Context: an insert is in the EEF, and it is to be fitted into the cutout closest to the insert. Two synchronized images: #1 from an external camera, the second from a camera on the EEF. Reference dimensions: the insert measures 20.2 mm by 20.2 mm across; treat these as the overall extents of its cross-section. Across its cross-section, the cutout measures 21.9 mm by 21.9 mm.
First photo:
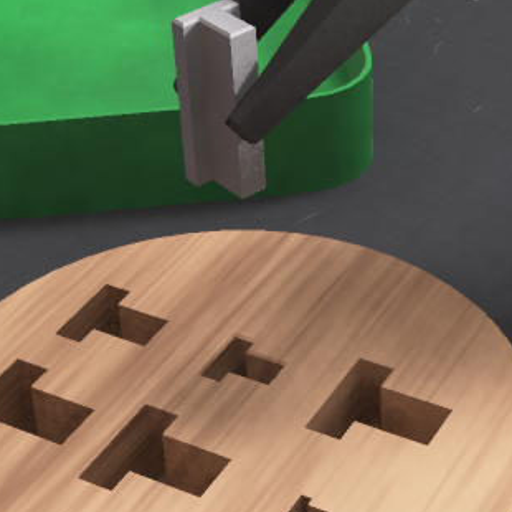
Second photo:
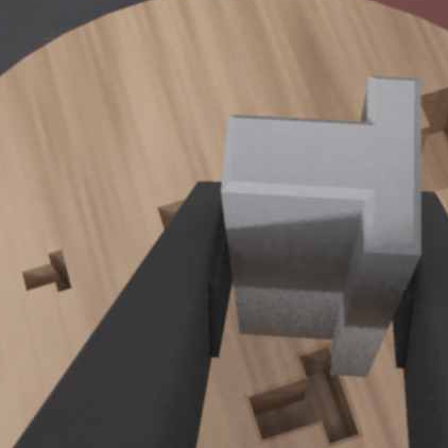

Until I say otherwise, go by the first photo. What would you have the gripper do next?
Turn the insert 22 degrees counterclockwise, as seen from its top. Then guide it straight in.
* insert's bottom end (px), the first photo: (233, 181)
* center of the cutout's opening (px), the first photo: (246, 363)
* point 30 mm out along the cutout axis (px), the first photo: (241, 289)
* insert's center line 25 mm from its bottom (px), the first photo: (227, 110)
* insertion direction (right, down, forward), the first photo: [0.04, 0.84, 0.54]
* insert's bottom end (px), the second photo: (304, 312)
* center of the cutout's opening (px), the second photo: (299, 403)
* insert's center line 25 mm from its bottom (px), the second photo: (311, 257)
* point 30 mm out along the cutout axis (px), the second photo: (301, 374)
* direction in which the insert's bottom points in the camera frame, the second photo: [0.01, 0.36, 0.93]
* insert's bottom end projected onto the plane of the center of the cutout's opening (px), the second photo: (298, 400)
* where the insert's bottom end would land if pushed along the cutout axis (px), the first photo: (245, 364)

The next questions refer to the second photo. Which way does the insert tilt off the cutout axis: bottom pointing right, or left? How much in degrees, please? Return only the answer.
1 degree left

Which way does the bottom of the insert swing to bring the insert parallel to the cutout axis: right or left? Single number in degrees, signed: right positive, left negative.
1
